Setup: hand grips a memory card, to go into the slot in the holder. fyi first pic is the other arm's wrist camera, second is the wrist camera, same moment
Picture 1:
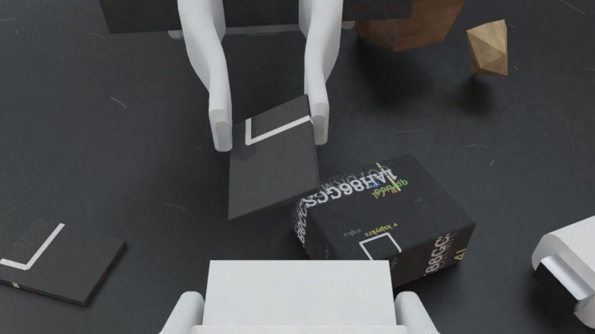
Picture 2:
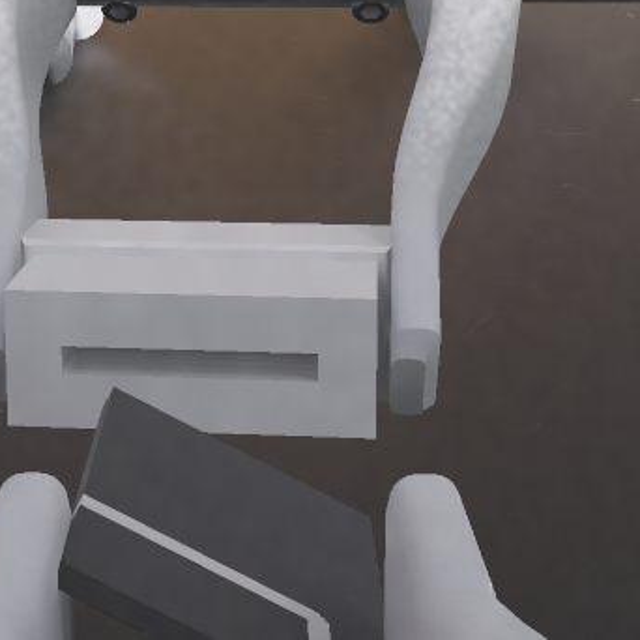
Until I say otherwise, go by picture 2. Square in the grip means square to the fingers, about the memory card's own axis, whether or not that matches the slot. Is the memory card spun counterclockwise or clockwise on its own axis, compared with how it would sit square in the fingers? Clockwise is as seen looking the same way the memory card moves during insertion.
Clockwise
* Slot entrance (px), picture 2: (188, 363)
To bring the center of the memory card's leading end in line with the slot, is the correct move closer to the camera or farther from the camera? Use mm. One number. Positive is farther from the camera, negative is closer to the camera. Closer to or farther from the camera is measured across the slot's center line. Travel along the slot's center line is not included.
0
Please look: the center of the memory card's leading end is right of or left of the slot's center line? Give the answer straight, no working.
Right
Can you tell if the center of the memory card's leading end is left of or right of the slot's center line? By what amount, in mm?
Right, 6 mm
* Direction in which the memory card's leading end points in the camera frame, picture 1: [0.06, 0.77, -0.64]
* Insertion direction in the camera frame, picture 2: [0.13, -0.18, 0.98]
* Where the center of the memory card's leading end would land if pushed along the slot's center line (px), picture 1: (270, 280)
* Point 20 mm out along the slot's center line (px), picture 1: (299, 199)
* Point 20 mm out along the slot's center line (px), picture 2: (161, 440)
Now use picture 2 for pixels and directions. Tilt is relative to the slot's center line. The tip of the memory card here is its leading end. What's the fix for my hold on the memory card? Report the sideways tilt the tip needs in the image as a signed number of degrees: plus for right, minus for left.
4°
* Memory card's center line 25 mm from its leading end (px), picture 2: (229, 605)
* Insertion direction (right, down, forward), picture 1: [0.00, 0.77, -0.63]
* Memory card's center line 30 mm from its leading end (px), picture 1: (269, 117)
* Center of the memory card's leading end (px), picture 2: (236, 461)
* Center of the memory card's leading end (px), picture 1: (273, 206)
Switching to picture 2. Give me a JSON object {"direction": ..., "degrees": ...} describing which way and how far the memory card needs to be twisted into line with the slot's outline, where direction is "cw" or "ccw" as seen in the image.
{"direction": "ccw", "degrees": 28}
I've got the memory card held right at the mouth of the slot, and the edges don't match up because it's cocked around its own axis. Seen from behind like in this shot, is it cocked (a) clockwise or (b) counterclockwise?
a
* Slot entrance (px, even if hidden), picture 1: (299, 276)
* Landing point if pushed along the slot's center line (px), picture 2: (253, 385)
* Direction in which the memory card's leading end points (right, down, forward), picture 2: [0.06, -0.18, 0.98]
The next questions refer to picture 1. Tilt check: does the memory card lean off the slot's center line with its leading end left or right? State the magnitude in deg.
Right, 4 degrees
